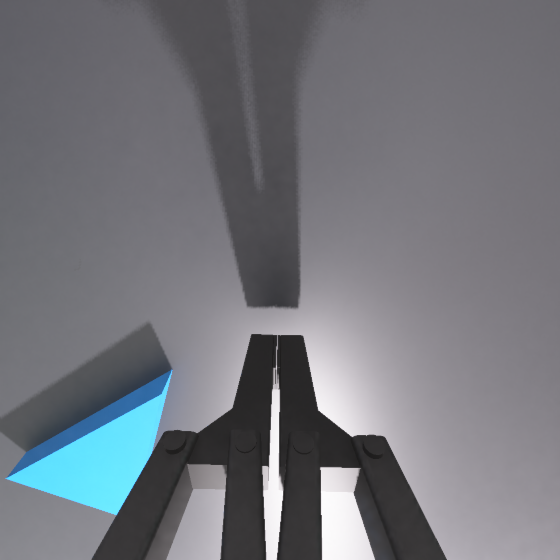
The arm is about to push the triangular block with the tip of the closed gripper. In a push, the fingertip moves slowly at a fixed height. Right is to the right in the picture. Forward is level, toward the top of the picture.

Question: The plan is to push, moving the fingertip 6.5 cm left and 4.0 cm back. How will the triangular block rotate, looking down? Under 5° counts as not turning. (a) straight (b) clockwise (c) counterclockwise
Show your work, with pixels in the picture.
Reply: The push goes from (277, 345) to (118, 419).
In the picture, it goes mostly left.
The center of mass is at (104, 457). Projected to the push's height, it's at (102, 461).
The push's line passes above the center of mass.
Pushing left, above the center of mass, turns it counterclockwise.
Answer: c

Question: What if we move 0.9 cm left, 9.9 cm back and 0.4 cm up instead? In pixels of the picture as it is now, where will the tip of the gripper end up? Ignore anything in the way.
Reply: (260, 506)
